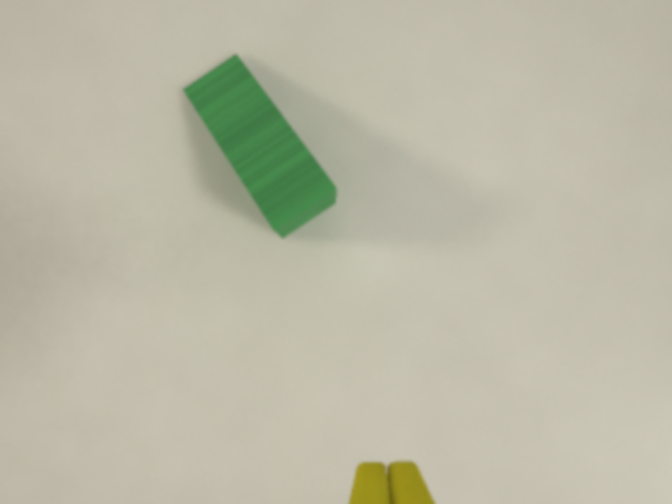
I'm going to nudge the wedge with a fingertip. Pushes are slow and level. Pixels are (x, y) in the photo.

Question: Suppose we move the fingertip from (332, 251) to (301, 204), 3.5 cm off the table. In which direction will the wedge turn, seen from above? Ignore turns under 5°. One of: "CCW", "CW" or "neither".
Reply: neither
